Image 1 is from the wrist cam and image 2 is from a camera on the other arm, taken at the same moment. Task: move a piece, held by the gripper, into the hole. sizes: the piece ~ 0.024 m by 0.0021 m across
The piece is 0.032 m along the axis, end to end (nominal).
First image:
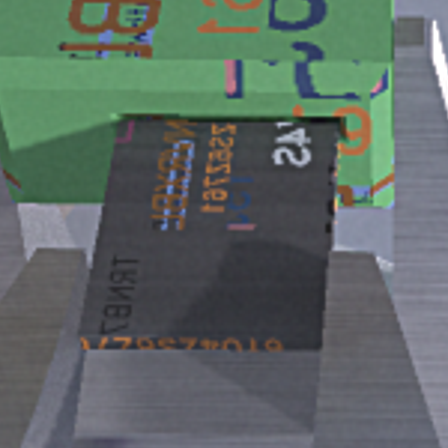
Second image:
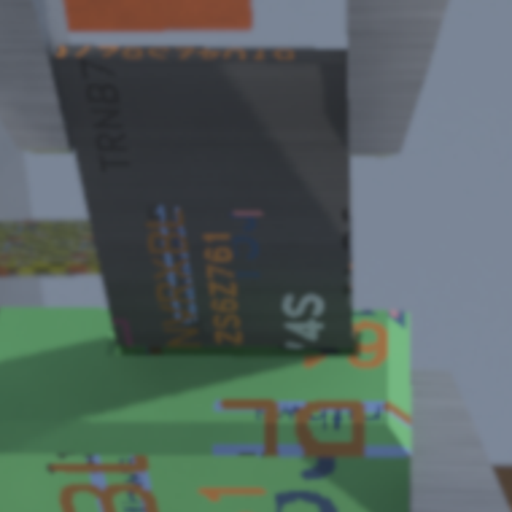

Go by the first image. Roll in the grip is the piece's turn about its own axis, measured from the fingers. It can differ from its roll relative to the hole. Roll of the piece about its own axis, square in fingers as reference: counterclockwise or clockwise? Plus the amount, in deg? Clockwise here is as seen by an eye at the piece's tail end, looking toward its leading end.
0 degrees
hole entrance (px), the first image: [229, 129]
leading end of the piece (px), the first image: [230, 128]
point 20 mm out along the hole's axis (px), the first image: [214, 256]
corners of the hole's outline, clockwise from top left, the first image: [116, 118], [340, 121], [341, 139], [120, 136]
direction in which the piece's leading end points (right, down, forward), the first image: [-0.01, -0.81, 0.59]
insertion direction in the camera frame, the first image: [-0.01, -0.81, 0.59]
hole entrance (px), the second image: [235, 343]
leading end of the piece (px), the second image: [235, 340]
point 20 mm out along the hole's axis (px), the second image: [216, 178]
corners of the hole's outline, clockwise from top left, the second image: [116, 333], [355, 335], [355, 352], [113, 350]
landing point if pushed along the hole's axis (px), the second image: [235, 341]
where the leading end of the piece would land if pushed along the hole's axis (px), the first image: [230, 127]
